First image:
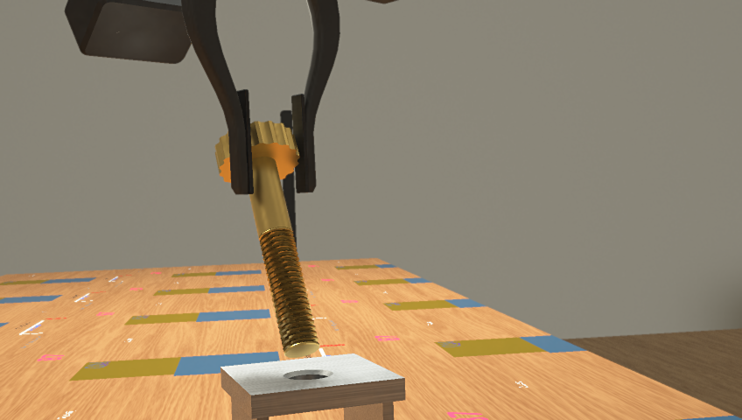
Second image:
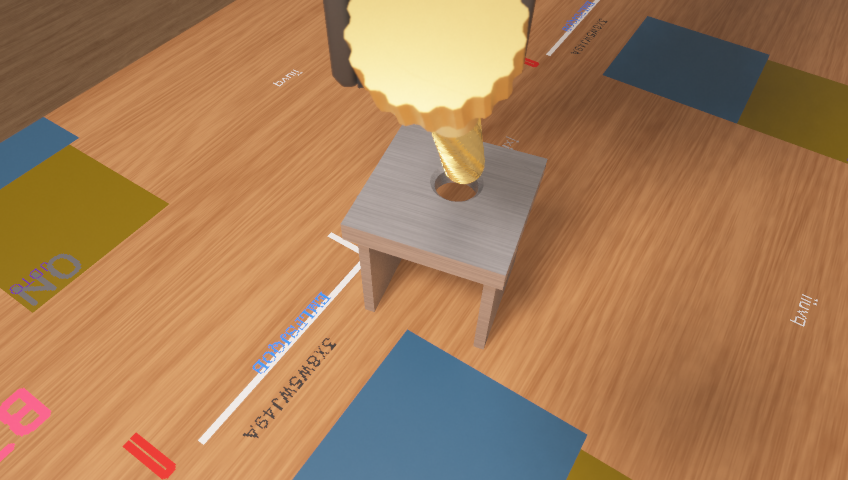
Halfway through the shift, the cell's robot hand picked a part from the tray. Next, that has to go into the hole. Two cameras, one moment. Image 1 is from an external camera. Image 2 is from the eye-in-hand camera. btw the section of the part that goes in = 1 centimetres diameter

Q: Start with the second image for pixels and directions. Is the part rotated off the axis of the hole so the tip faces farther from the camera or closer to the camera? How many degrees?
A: farther, 30°
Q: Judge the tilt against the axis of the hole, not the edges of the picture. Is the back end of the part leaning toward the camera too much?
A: Yes
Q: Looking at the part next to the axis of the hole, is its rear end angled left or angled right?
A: left
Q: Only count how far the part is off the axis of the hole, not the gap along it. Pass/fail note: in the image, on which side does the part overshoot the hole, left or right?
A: Right
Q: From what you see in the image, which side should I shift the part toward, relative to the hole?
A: The left
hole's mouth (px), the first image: [308, 374]
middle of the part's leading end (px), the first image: [302, 351]
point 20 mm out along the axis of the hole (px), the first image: [305, 299]
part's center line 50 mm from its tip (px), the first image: [265, 190]
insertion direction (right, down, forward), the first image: [0.03, 1.00, 0.02]
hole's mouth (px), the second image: [456, 182]
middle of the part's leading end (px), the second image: [464, 165]
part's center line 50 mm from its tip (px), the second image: [445, 76]
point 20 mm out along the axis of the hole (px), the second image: [462, 118]
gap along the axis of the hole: 6.3 mm
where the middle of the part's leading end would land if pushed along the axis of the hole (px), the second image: [462, 183]
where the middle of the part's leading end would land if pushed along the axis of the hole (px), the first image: [303, 375]
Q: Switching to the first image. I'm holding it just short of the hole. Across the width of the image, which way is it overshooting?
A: To the left.
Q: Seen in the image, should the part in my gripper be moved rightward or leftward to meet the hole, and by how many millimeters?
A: Rightward, 1.4 mm
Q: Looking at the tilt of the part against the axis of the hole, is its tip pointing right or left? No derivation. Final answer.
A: right
